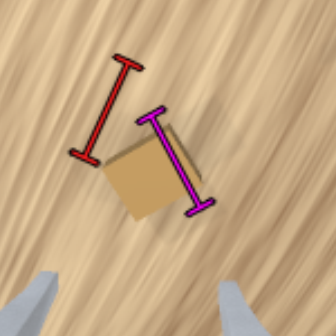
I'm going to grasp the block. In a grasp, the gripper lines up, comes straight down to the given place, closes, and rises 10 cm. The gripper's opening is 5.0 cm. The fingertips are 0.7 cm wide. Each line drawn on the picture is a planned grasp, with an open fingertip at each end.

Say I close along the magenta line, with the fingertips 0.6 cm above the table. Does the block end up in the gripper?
Yes
